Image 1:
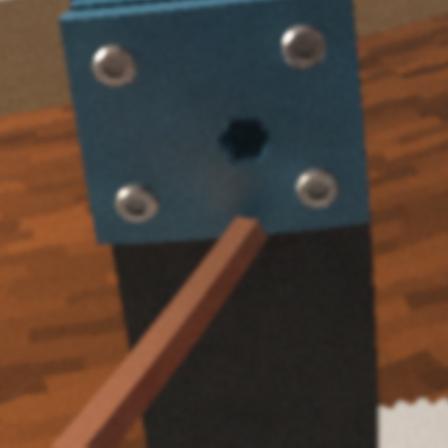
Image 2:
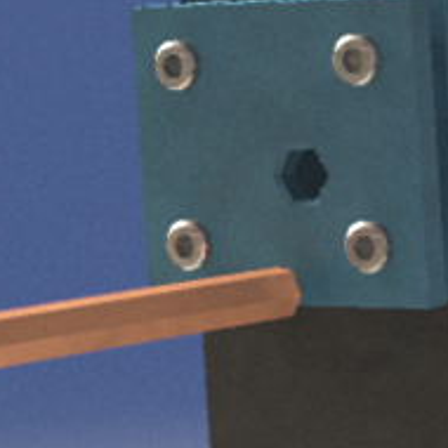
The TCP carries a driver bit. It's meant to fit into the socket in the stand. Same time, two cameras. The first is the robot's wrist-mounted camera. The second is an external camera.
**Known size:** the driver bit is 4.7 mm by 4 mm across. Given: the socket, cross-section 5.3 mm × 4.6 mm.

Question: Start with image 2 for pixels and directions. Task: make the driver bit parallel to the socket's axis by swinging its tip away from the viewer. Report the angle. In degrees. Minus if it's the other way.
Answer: +18
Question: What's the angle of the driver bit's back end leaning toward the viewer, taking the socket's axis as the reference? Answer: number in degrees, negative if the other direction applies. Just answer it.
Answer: -18
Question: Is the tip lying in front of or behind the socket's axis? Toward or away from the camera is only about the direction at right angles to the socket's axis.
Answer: Behind
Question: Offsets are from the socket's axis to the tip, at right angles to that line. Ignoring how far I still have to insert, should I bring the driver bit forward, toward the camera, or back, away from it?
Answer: I should bring it forward.
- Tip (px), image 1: [248, 232]
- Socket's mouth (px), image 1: [244, 141]
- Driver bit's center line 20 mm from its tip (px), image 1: [171, 337]
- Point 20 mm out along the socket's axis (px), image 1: [237, 232]
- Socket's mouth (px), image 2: [300, 175]
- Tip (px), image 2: [287, 291]
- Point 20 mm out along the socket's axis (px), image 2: [166, 200]
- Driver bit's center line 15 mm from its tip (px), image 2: [148, 314]
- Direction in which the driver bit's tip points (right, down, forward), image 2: [0.77, -0.07, 0.64]
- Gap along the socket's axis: 2 mm
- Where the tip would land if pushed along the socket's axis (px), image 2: [302, 287]
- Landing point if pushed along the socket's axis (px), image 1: [248, 222]
